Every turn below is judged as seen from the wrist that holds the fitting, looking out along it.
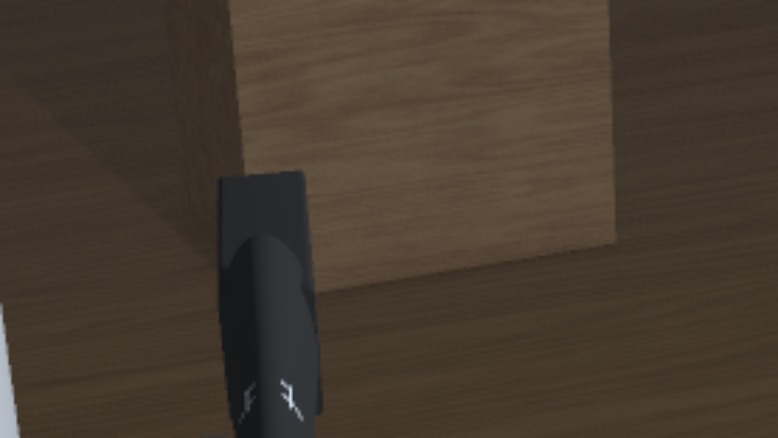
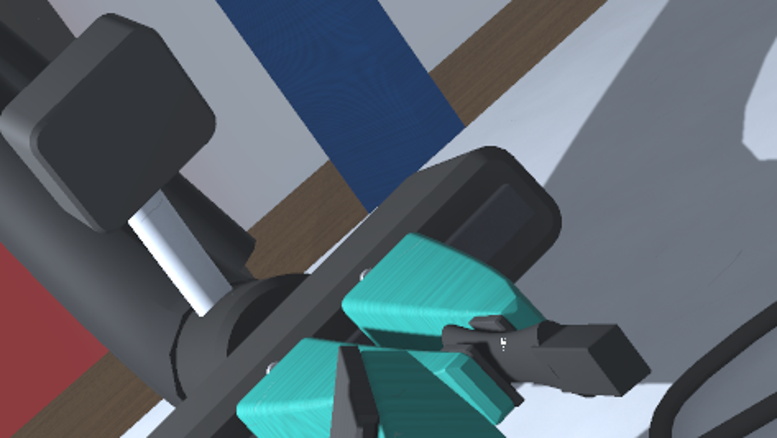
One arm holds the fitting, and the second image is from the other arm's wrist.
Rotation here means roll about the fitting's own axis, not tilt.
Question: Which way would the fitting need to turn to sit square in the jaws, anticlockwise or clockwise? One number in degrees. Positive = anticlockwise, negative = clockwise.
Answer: -6

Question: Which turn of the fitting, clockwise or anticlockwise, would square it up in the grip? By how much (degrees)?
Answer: Clockwise, 6°

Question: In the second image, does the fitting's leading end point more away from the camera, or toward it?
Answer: Toward
